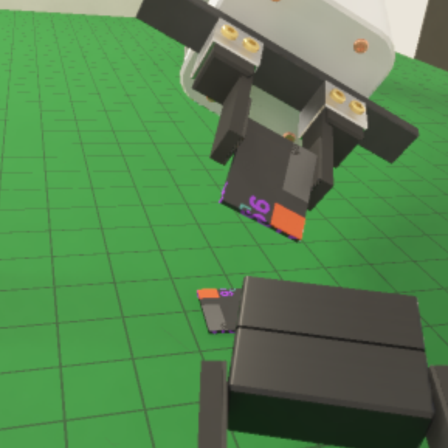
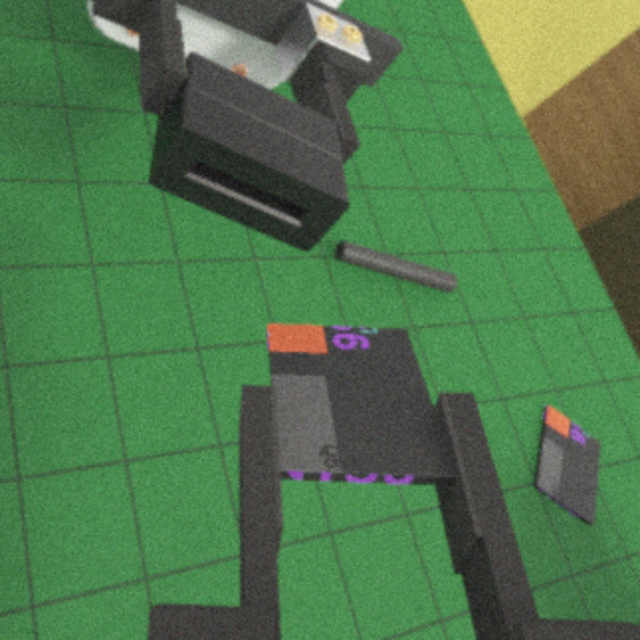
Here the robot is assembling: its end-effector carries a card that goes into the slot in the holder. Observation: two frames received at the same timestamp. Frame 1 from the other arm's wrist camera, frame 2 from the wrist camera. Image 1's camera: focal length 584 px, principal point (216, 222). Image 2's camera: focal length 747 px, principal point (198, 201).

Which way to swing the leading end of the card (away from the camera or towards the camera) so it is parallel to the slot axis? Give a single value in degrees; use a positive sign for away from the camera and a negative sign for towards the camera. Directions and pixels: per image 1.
-11.2
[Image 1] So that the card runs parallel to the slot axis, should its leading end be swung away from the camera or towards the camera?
Towards
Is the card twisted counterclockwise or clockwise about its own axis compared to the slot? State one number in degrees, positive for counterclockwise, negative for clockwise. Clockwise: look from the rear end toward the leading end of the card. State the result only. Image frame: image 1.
27.3
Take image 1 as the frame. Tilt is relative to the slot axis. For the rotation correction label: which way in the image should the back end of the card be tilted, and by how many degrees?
Left, 5.7°
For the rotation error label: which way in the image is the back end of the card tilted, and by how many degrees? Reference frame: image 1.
Right, 5.7°
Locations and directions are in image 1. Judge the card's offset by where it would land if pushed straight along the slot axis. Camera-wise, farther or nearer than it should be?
Nearer
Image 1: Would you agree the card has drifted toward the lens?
Yes
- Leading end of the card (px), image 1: (260, 221)
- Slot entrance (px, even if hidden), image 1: (324, 309)
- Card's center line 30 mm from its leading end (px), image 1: (279, 142)
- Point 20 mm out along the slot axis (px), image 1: (325, 248)
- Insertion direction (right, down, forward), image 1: [-0.14, 0.64, -0.75]
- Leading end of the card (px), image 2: (336, 330)
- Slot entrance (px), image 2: (249, 194)
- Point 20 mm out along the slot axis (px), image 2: (250, 268)
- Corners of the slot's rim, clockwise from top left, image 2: (196, 163), (307, 213), (299, 223), (189, 174)
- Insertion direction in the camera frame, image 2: [0.04, -0.65, 0.76]
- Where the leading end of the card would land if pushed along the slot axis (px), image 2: (323, 224)
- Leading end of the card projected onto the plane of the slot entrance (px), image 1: (250, 298)
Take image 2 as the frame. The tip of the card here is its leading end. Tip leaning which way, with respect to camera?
Away from the camera.
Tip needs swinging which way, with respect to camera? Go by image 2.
Toward the camera.
